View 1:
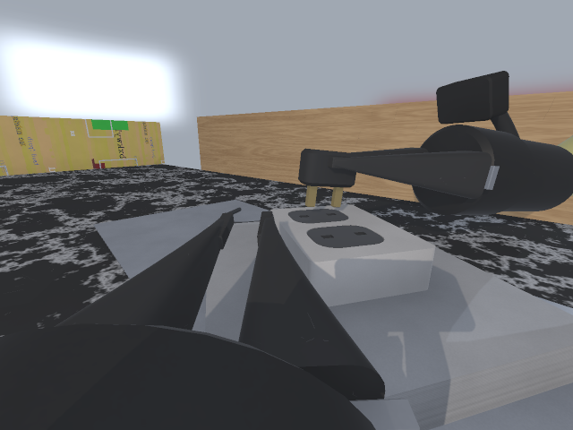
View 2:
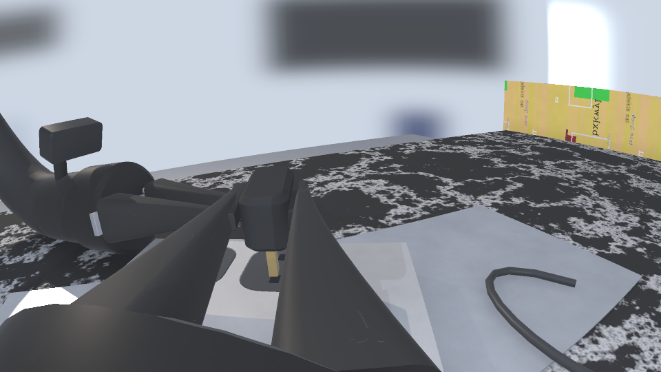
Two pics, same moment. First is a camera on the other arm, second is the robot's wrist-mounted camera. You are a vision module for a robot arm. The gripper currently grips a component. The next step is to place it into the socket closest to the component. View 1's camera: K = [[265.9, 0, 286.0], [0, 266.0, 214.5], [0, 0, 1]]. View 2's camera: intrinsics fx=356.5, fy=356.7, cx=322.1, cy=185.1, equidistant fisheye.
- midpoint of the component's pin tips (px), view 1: (322, 206)
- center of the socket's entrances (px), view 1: (317, 215)
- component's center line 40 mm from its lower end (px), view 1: (330, 152)
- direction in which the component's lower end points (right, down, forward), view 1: [-0.10, 0.96, 0.26]
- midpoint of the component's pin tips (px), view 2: (276, 259)
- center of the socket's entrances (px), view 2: (279, 267)
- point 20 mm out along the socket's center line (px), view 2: (275, 231)
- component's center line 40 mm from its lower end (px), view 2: (268, 182)
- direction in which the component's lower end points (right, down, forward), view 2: [0.04, 0.93, 0.38]
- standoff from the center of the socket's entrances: 6.6 mm
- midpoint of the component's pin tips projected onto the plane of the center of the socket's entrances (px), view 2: (277, 271)
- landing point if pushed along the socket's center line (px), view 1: (322, 214)
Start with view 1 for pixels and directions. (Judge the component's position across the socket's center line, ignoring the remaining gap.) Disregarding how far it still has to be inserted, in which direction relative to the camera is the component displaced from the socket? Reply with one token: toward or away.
away
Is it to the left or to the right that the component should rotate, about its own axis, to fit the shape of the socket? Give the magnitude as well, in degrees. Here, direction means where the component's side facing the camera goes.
left, 5°
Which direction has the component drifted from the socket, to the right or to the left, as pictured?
It has drifted to the right.
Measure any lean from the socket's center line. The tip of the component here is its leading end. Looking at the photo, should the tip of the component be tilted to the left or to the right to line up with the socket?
To the right.
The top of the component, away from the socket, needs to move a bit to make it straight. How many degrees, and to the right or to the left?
5° to the left
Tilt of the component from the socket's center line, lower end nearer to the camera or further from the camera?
nearer
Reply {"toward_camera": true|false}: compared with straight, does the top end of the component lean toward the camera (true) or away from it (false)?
{"toward_camera": false}
